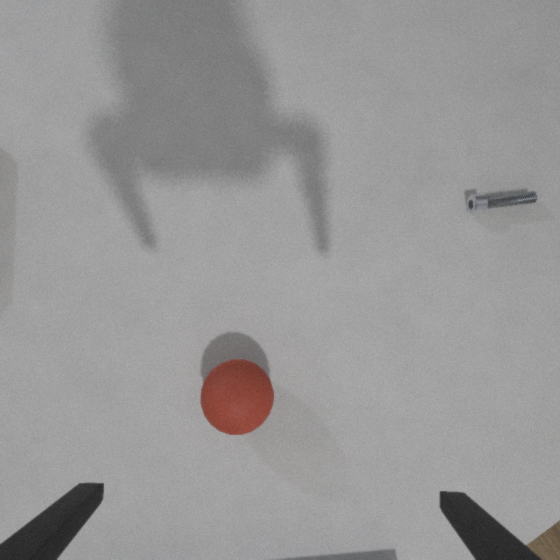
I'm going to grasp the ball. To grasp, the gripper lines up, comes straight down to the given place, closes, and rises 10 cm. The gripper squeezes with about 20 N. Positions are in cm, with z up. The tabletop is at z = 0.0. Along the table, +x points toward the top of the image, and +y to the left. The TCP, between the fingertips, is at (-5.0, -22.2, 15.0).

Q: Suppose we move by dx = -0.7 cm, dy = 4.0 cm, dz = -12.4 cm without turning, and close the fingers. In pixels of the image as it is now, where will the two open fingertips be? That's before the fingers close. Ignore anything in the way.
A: (124, 398) and (287, 402)

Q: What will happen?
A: It's held firmly, and lifts cleanly.
